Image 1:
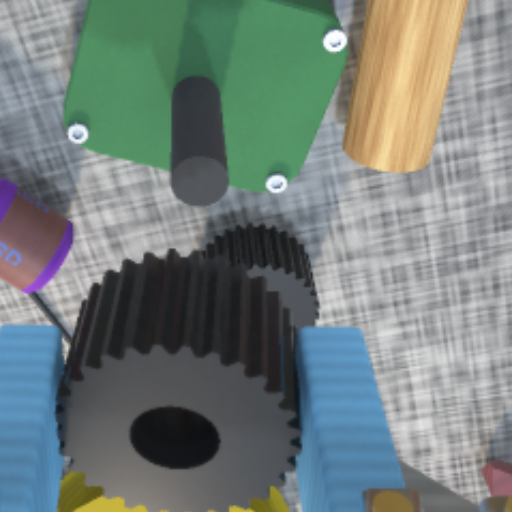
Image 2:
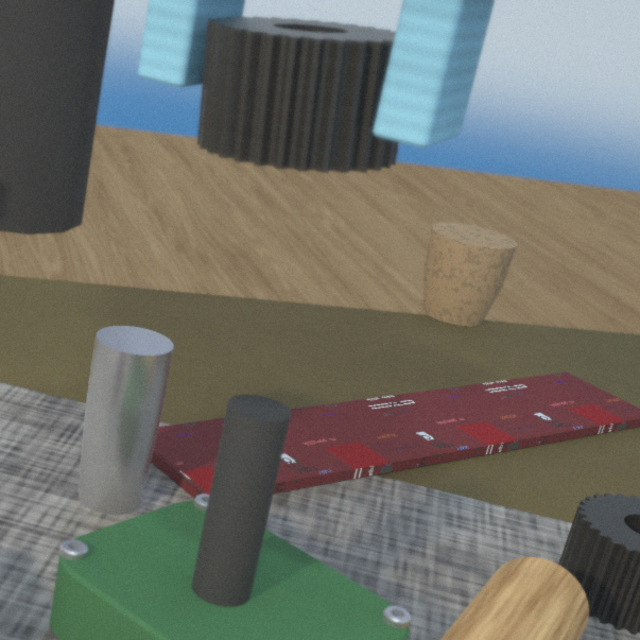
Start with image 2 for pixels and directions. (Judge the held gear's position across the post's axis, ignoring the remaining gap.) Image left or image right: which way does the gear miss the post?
Image left
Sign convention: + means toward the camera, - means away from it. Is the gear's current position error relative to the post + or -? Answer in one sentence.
The error is -.
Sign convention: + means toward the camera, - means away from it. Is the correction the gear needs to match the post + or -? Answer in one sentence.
The correction is +.
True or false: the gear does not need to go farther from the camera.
True
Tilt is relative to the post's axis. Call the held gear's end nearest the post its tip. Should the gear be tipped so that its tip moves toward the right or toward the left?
Its tip should move toward the left.
